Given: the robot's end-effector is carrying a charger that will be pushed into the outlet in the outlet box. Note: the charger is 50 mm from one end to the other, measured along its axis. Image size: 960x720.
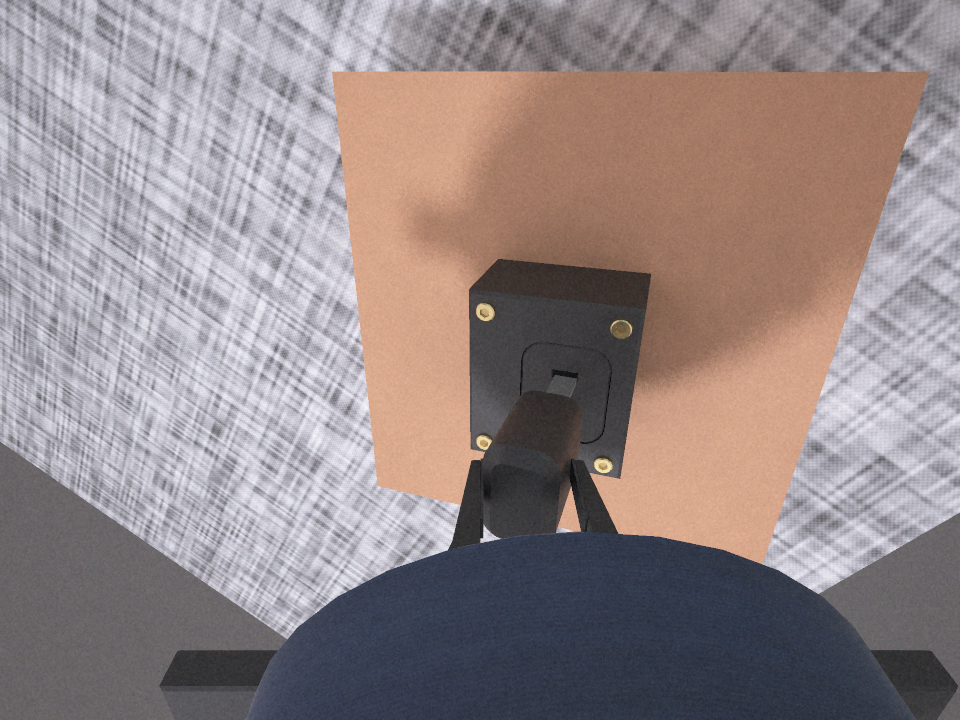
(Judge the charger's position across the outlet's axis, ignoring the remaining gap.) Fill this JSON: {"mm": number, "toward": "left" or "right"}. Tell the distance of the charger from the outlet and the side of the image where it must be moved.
{"mm": 0.6, "toward": "left"}

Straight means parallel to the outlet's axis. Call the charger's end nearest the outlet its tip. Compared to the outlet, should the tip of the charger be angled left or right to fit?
Left.

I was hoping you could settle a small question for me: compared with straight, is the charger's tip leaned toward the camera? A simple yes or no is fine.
No

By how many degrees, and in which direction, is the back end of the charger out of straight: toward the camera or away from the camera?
2.8°, toward the camera

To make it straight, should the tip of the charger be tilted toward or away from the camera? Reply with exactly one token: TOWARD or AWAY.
TOWARD
